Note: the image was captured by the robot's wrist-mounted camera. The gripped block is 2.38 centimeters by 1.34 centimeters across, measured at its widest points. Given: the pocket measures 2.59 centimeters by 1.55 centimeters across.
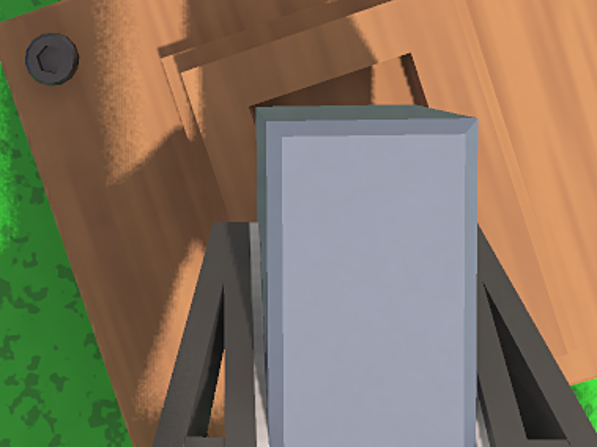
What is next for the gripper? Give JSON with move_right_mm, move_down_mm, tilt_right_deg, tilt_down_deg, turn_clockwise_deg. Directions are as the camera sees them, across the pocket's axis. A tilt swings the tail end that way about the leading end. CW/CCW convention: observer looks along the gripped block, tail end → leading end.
{"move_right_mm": 3.8, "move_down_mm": -1.7, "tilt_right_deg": -2, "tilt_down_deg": 1, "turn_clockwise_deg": -18}
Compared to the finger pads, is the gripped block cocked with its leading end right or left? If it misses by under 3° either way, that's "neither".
neither
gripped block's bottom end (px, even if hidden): (333, 240)
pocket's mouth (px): (372, 212)
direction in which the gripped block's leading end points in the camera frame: [0.10, -0.09, 0.99]
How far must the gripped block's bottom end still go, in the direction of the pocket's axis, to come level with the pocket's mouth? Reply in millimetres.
Can't tell exactly when looking along the axis: about 2 to 15 mm. A side view would settle it.
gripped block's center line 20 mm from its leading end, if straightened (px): (344, 281)
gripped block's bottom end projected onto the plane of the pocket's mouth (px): (330, 229)
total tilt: 3°
